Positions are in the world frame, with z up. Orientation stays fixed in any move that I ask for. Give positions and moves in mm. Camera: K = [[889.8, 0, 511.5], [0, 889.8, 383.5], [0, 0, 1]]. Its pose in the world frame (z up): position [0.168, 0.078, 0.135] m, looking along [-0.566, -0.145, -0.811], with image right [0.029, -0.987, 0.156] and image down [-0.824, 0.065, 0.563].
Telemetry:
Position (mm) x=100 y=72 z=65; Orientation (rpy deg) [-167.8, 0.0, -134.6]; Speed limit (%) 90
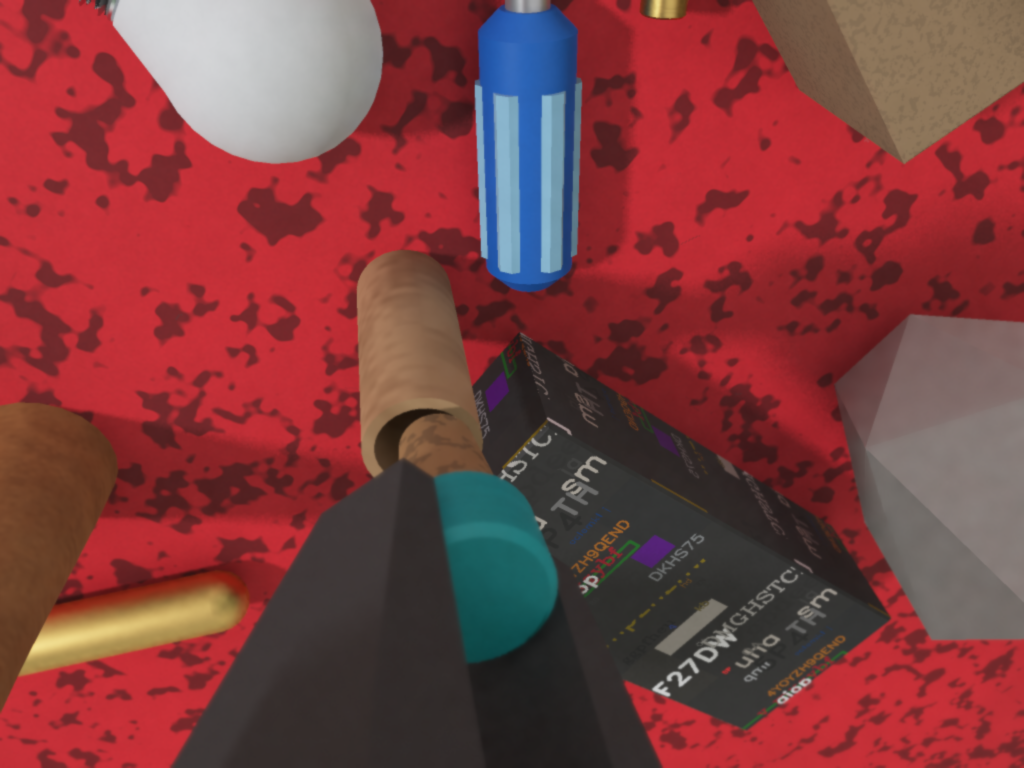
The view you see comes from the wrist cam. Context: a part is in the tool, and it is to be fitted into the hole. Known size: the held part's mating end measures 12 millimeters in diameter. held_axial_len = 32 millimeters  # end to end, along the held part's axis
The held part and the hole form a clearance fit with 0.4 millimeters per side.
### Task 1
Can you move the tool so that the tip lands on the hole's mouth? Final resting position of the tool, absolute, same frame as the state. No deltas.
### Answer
x=98 y=74 z=63
